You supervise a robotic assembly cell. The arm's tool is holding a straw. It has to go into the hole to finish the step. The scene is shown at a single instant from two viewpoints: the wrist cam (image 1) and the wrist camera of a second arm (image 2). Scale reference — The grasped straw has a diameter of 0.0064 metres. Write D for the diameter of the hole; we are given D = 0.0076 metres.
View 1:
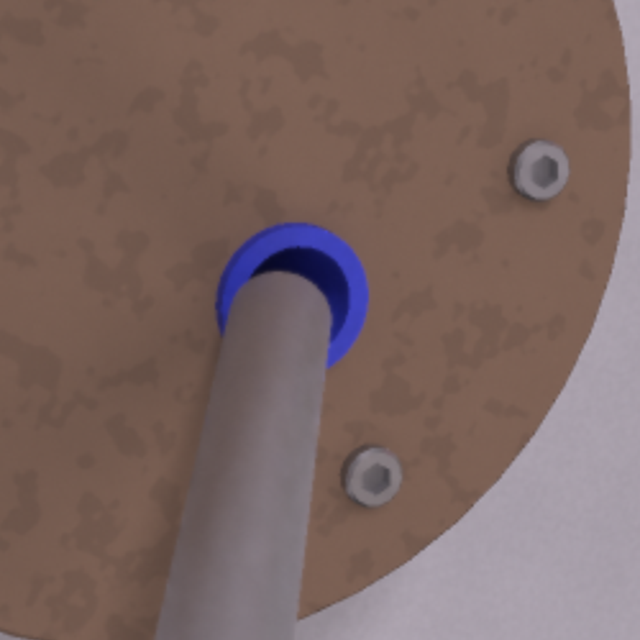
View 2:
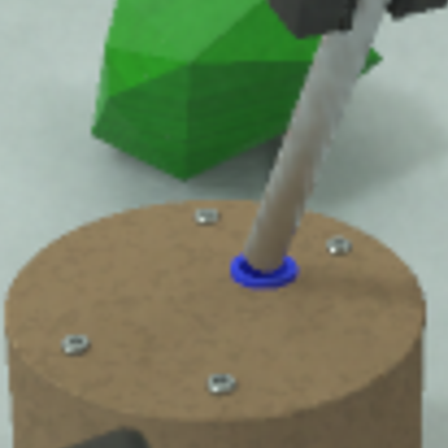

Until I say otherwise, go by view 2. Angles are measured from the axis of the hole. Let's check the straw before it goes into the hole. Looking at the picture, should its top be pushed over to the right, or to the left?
Left

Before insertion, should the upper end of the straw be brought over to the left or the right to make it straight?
left

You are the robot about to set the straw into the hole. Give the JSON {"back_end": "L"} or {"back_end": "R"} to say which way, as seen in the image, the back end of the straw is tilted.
{"back_end": "R"}

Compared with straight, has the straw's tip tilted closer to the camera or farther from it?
Farther from the camera.

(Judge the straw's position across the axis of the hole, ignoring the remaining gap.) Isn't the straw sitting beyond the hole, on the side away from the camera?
No

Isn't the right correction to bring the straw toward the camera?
No
